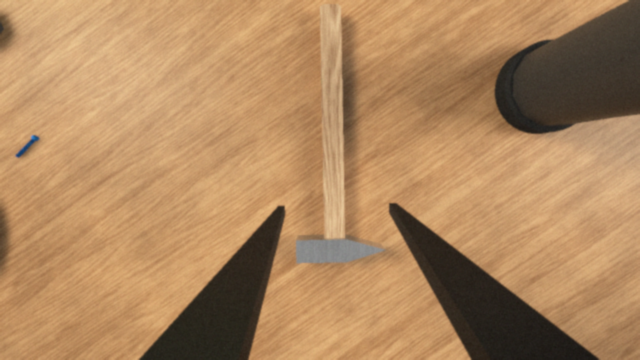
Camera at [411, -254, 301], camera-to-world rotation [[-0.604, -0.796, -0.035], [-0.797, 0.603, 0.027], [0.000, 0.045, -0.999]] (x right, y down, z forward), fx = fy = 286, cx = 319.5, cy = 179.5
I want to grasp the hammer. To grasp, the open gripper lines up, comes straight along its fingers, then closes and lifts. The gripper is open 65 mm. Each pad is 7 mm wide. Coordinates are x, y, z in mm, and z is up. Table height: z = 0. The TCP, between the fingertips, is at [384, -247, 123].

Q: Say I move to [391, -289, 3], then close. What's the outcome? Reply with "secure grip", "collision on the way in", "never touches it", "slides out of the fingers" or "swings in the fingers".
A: collision on the way in

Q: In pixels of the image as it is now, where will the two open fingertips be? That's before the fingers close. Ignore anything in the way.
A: [327, 163] and [389, 161]

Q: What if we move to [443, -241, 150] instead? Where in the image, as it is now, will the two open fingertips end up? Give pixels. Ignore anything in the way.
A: [202, 135] and [326, 132]

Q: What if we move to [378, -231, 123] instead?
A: [271, 232] and [375, 230]

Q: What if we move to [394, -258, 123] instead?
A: [289, 186] and [393, 183]

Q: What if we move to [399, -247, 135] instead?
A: [267, 192] and [378, 190]
